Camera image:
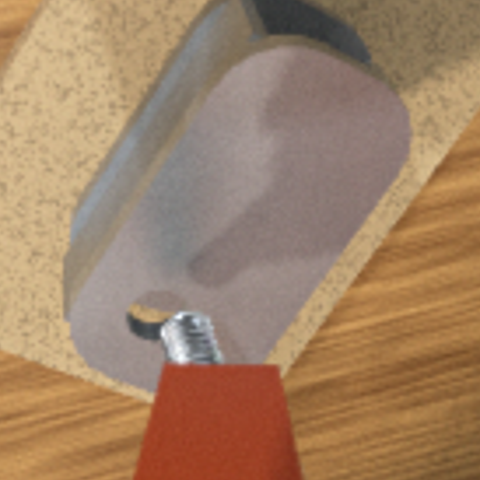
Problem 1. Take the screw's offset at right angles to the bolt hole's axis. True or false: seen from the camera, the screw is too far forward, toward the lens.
True
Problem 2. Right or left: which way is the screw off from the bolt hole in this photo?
It's off to the right.
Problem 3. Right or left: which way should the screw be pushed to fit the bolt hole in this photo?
It should be pushed to the left.
